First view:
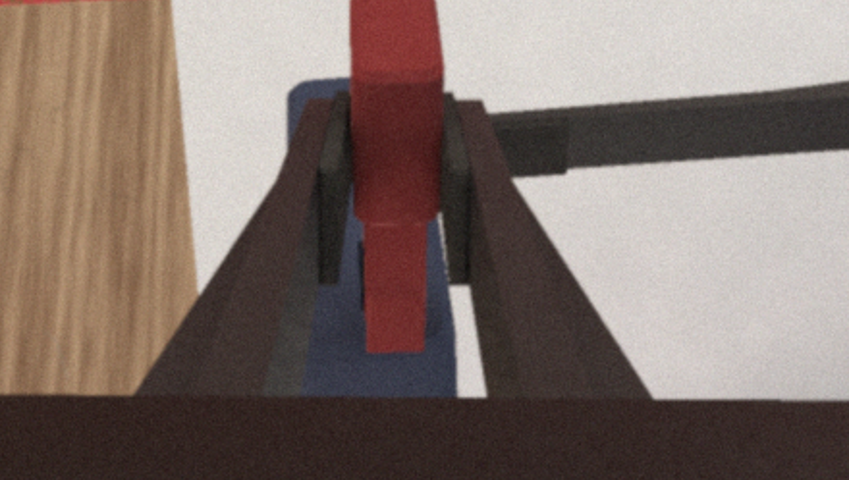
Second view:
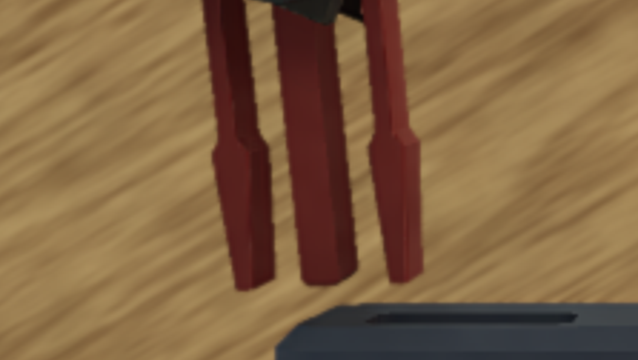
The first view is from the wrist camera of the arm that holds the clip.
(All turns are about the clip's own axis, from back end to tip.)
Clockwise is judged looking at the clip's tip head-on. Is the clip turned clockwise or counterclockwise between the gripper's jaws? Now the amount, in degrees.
clockwise, 3°

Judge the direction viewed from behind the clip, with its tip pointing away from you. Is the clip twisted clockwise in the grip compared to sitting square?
no

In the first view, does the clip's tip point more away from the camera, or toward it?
away
